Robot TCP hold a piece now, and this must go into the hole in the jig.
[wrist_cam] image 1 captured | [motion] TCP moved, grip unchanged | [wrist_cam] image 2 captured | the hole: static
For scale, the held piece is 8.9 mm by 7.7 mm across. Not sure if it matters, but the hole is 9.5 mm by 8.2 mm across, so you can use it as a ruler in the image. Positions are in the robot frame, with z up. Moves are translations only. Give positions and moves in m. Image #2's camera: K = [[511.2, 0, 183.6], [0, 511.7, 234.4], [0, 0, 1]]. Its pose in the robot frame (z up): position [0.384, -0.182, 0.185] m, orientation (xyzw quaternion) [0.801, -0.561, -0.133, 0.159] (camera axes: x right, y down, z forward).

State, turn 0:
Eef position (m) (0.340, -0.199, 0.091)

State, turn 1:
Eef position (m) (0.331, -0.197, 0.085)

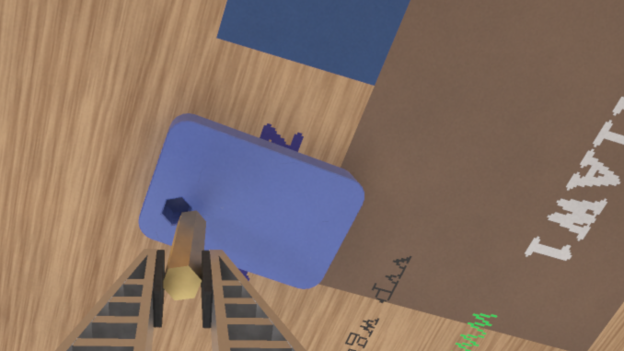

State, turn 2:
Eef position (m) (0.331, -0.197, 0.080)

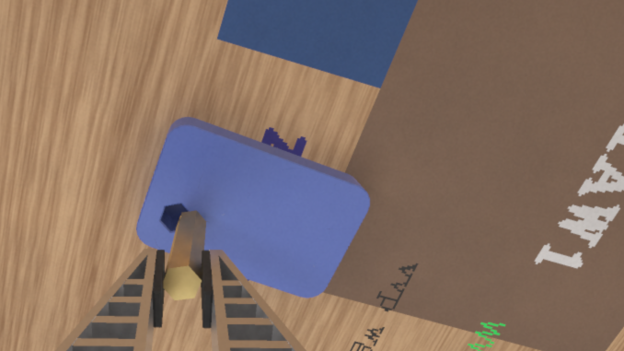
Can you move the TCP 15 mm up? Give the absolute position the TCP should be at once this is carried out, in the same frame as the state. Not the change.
(0.331, -0.197, 0.095)
